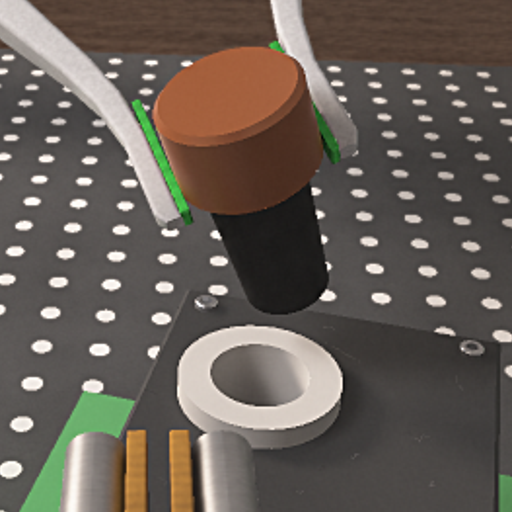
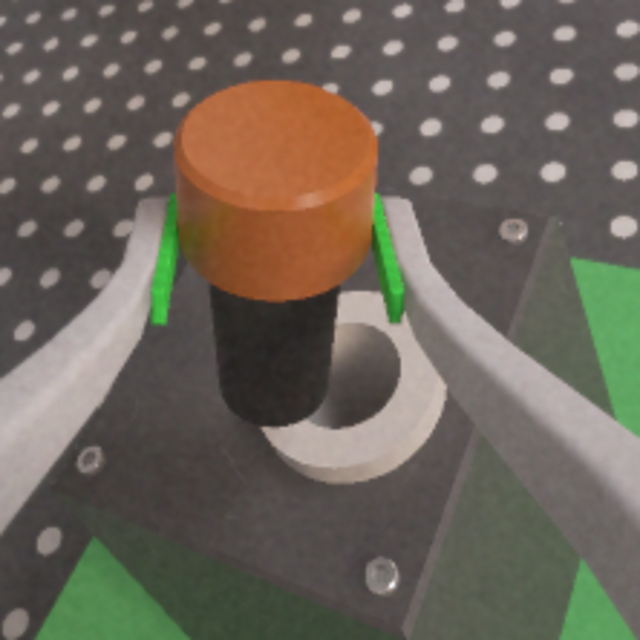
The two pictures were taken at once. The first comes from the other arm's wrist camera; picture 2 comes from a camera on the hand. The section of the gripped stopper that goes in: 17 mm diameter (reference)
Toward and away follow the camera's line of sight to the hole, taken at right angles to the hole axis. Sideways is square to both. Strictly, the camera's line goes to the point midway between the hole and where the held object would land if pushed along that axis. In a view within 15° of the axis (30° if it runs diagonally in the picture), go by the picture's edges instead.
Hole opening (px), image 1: (259, 374)
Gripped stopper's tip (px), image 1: (286, 283)
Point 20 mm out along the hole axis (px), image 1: (268, 278)
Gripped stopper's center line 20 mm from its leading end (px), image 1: (260, 199)
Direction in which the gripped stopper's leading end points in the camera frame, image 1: [0.31, 0.70, 0.64]
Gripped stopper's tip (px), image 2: (273, 380)
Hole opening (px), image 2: (343, 373)
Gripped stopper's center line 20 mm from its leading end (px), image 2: (274, 273)
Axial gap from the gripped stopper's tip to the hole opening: 13.2 mm
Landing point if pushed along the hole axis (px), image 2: (304, 431)
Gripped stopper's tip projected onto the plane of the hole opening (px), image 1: (280, 343)
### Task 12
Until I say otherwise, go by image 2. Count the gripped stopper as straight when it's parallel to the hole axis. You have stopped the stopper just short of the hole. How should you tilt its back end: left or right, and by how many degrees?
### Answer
Left, 21°
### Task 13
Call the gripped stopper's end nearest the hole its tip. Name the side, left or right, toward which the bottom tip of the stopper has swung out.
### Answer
left
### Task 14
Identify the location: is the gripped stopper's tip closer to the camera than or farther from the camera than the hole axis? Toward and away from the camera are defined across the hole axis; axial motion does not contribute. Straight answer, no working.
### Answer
Closer
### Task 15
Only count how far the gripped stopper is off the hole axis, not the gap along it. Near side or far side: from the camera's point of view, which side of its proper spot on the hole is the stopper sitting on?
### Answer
Near side
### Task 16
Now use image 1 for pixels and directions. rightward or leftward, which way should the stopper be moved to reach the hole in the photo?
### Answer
leftward
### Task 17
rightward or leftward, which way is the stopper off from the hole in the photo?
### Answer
rightward
